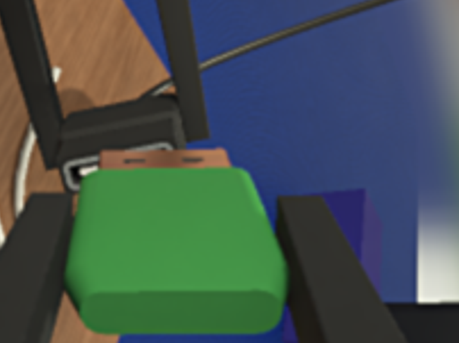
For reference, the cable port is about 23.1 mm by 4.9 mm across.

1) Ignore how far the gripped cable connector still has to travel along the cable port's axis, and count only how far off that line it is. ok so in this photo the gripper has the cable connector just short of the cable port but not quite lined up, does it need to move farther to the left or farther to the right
farther to the left
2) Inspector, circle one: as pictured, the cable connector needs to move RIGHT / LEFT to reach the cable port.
Left
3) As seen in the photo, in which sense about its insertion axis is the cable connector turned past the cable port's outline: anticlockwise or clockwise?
clockwise
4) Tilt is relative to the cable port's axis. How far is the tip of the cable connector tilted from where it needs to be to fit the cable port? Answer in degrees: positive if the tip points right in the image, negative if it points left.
-2°
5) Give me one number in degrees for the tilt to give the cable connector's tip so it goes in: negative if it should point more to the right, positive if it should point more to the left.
-2°
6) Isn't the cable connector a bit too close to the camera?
Yes
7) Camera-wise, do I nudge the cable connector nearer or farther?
farther
